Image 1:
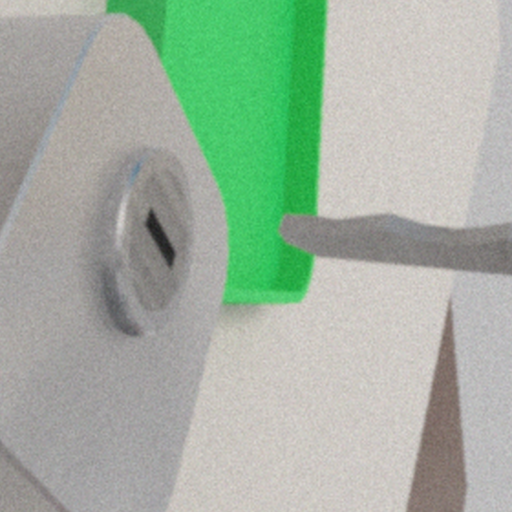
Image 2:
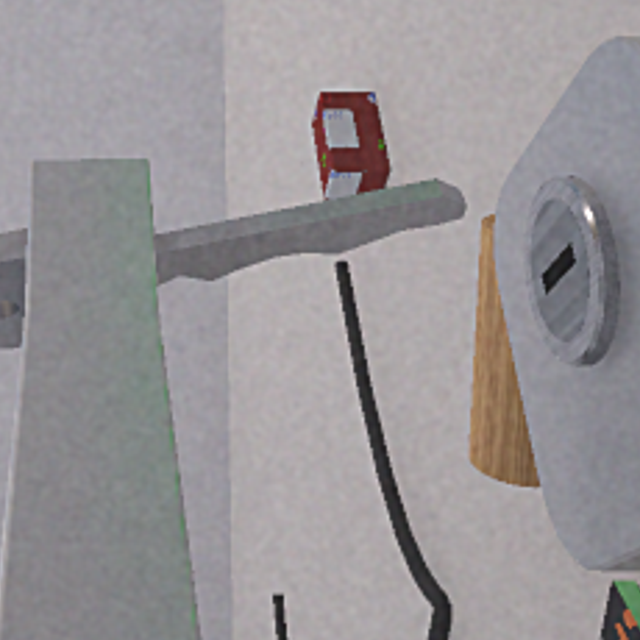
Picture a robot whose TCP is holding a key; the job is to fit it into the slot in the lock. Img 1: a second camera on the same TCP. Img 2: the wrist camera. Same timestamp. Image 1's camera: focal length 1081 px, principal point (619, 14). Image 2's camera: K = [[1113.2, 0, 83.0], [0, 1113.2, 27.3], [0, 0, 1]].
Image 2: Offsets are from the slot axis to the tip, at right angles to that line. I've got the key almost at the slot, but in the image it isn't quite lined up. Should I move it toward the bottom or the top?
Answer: bottom
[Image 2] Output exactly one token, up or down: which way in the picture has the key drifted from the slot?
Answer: up
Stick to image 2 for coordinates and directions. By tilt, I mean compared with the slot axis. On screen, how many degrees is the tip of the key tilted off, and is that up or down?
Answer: 12°, up
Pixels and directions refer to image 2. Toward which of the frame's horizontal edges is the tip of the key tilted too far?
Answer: Toward the top edge
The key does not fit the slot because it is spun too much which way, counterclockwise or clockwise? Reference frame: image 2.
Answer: counterclockwise
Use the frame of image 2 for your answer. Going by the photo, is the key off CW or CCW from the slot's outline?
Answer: It's off 5° CCW.
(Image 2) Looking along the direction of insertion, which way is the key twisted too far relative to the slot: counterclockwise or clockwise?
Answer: counterclockwise
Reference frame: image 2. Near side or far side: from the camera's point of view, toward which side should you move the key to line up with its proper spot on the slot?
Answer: Far side
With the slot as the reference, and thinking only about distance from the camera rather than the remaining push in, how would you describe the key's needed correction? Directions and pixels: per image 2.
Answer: Further from the camera
